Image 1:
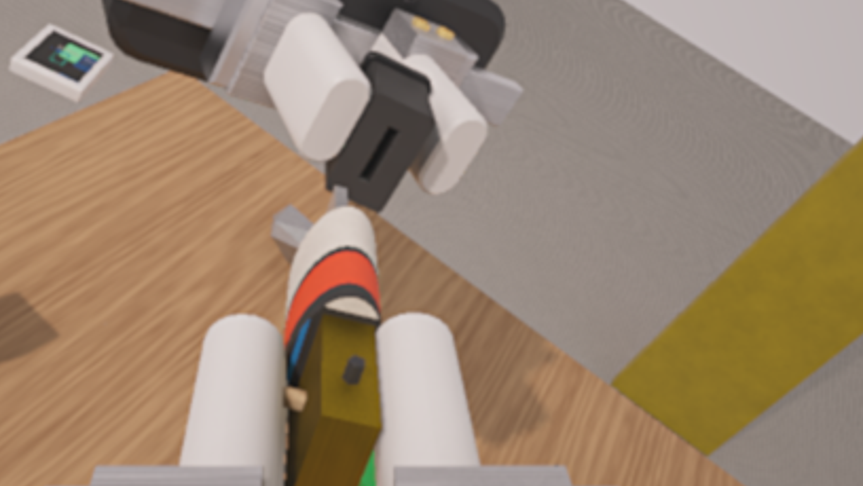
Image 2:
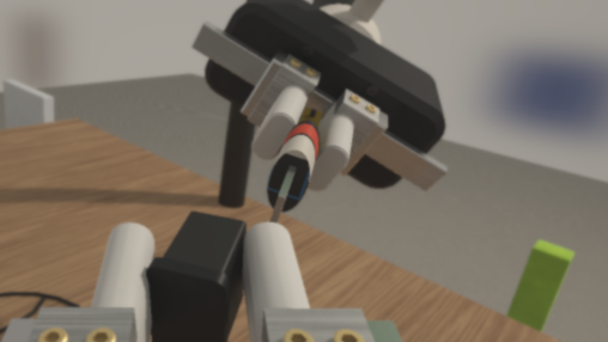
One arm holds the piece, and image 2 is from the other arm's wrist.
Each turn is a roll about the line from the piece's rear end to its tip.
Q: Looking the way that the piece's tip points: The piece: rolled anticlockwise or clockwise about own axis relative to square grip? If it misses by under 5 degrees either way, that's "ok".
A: Clockwise
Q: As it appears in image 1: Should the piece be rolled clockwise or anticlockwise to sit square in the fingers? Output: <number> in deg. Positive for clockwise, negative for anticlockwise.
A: -16
